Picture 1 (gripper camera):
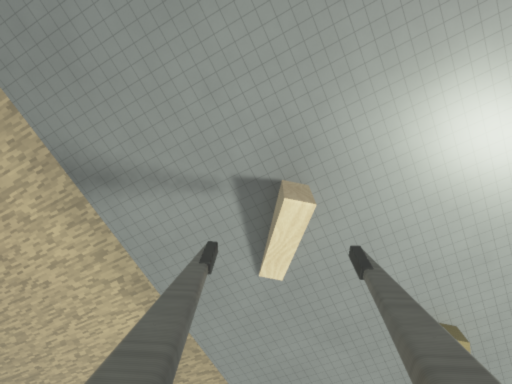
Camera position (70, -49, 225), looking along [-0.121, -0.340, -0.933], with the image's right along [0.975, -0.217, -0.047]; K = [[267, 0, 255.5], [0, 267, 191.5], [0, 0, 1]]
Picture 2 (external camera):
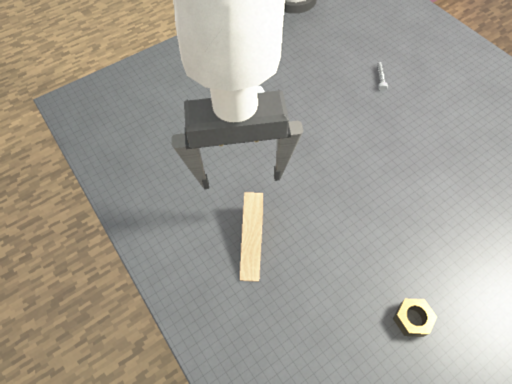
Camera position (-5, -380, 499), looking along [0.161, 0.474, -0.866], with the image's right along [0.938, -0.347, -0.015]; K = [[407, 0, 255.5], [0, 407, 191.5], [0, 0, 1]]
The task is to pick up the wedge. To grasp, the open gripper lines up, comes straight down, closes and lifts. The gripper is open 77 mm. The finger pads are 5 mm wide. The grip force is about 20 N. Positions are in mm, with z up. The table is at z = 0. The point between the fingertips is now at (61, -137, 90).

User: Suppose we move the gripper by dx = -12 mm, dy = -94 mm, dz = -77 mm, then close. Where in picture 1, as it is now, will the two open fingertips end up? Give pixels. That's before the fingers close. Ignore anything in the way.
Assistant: (246, 286) and (324, 289)

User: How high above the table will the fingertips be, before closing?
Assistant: 13 mm

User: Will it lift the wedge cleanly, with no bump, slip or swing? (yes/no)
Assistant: no
